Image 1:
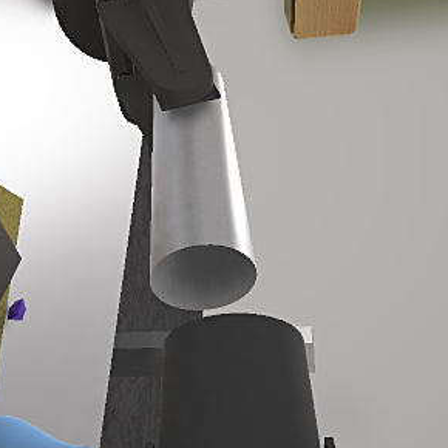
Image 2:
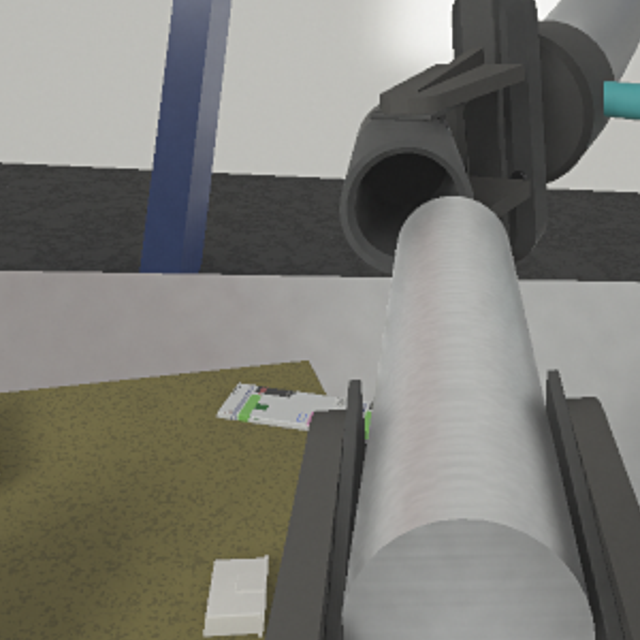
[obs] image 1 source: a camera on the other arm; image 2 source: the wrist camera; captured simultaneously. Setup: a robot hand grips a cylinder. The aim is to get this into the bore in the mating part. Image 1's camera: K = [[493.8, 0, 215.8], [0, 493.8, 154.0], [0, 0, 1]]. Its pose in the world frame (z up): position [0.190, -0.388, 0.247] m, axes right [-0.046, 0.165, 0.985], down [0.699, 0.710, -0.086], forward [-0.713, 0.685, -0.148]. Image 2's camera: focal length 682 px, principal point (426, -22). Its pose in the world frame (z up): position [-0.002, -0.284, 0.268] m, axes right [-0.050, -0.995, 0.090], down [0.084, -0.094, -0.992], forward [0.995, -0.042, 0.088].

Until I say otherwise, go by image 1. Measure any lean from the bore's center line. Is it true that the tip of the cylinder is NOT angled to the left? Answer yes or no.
yes

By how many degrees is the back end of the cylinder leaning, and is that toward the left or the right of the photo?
4°, toward the left.

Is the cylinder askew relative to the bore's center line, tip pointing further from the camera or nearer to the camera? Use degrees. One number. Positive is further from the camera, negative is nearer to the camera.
-4

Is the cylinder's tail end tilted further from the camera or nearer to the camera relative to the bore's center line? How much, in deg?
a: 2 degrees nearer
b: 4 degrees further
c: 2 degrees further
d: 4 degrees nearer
b

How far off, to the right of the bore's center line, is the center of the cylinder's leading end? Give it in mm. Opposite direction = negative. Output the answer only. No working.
-5.8

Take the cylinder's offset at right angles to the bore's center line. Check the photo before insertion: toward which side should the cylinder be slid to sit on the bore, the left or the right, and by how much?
The right, 5.8 mm

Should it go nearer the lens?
No

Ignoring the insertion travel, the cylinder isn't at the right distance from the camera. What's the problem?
It's too close to the camera.

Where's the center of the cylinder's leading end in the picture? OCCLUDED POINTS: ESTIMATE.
(203, 279)

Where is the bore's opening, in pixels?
(233, 347)

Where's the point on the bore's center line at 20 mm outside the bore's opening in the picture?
(229, 264)

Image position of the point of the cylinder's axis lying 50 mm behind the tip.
(192, 134)

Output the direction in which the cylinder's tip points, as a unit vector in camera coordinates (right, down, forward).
[0.08, 0.64, -0.77]

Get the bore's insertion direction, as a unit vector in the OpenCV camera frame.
[0.02, 0.69, -0.72]

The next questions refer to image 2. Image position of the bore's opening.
(407, 207)

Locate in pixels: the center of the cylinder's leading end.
(453, 251)

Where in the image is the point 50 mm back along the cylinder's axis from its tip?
(459, 435)

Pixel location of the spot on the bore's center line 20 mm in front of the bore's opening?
(409, 243)

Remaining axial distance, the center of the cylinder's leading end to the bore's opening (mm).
10.8 mm

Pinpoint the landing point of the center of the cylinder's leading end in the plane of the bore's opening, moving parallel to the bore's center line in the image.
(449, 232)

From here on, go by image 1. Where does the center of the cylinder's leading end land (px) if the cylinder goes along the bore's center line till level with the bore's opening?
(204, 328)

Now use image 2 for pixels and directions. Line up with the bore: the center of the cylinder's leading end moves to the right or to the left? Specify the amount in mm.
left, 8.1 mm

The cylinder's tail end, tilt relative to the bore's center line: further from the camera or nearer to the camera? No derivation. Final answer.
further

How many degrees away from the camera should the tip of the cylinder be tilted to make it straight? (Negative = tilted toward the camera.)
3°
